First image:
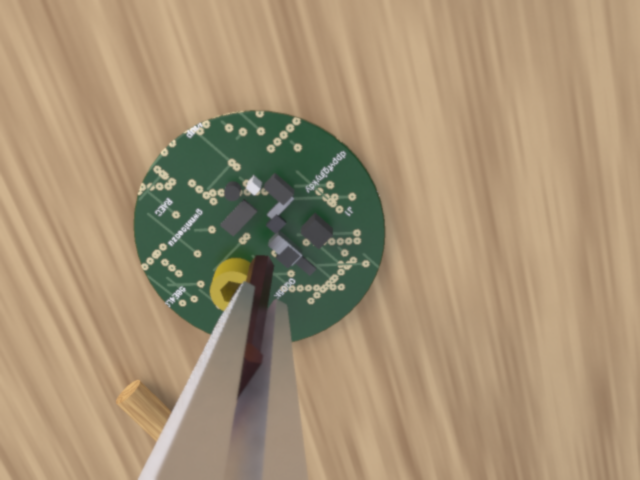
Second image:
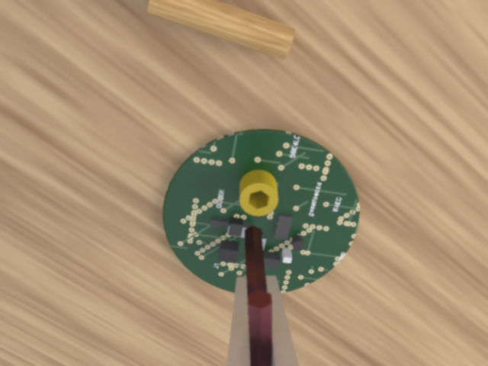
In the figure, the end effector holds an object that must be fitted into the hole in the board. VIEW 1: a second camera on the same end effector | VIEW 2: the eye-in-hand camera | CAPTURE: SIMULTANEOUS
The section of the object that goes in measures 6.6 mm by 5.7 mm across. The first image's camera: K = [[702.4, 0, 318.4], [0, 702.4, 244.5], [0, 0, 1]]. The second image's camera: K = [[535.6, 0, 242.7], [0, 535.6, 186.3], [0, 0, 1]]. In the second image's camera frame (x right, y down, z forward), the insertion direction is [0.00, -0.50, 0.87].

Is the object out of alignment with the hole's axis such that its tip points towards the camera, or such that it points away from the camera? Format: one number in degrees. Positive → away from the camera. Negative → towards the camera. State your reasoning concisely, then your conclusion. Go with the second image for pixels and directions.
If it were straight, the object would be seen about 35° from end-on
It's seen about 36° from end-on
Its back end leans 36 - 35 = 1° away from the camera, so its tip points towards the camera
=> -1

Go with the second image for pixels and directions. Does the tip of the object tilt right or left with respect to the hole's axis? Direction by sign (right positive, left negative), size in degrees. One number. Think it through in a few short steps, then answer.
Tip at (252, 232)
50 mm back along its center line: (260, 348)
If it were straight, that would be at (256, 345)
The difference has a component of 3.5 px right
At about 3.92 px/mm, that's 3.5 / 3.92 = 0.9 mm
Its back end leans asin(0.9 / 50) = 1° that way, so its tip points left
=> -1

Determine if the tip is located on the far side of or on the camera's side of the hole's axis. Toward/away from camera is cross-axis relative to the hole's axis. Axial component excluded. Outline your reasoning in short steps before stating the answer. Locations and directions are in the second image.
The second image: tip at (252, 232), hole at (258, 199)
The first image: tip at (262, 264), hole at (233, 292)
Let g be the gap along the axis, d the offset away from the second image's camera, and s the offset to the right in the second image
s ≈ -2.5 mm
In the second image it looks 10.8 mm out along the axis: 0.52 g + 0.85 d + 0.01 s = 10.8
In the first image it looks -9.0 mm out along the axis: 0.46 g - 0.86 d - 0.24 s = -9.0
Solving: g = 1.4 mm, d = 11.9 mm
=> far side

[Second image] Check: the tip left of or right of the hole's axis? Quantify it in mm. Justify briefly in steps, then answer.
Tip at (252, 232), hole at (258, 199)
Gap along the axis ≈ 1.4 mm
Pushed straight in, it lands at (252, 230)
Its miss has a component of 7.5 px left
Scale that way ≈ 3.01 px/mm
Offset = 7.5 / 3.01 = 2.5 mm
=> left, 2.5 mm

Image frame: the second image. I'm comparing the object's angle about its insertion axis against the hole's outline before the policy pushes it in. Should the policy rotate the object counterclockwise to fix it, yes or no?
No.
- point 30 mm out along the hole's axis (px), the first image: (219, 350)
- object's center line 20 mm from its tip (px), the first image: (255, 296)
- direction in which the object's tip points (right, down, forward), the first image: [0.00, -0.36, 0.93]
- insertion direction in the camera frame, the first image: [0.00, -0.38, 0.92]
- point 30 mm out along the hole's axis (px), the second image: (262, 256)
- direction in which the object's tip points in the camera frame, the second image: [-0.02, -0.52, 0.86]
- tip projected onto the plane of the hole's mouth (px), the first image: (262, 262)

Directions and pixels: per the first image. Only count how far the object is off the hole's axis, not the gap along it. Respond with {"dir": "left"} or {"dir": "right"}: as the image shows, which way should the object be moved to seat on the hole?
{"dir": "left"}

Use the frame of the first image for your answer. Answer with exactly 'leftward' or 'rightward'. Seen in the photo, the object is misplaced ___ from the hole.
rightward
